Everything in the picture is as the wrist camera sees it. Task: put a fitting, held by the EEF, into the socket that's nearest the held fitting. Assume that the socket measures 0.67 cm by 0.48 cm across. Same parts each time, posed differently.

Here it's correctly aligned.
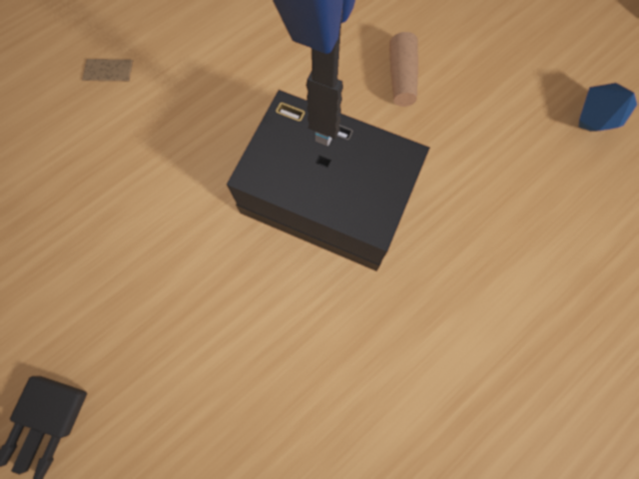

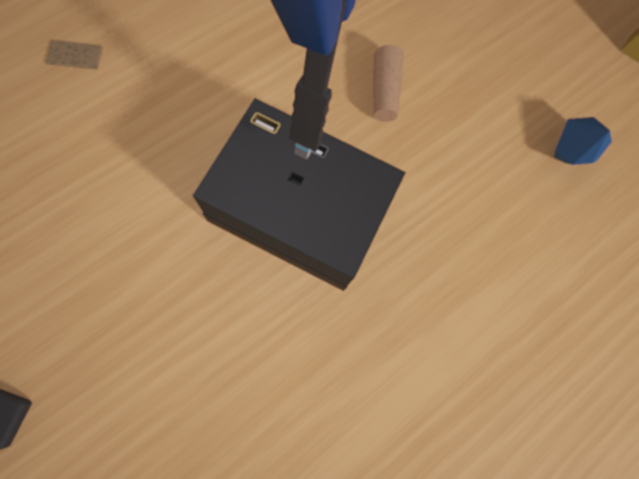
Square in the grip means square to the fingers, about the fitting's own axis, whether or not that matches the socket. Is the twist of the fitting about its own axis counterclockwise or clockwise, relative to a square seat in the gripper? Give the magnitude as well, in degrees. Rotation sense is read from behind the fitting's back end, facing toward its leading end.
Clockwise, 2°
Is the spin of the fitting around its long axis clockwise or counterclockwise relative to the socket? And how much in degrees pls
0°
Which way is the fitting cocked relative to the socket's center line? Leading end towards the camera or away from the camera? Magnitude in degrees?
Towards, 8°
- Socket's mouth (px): (295, 178)
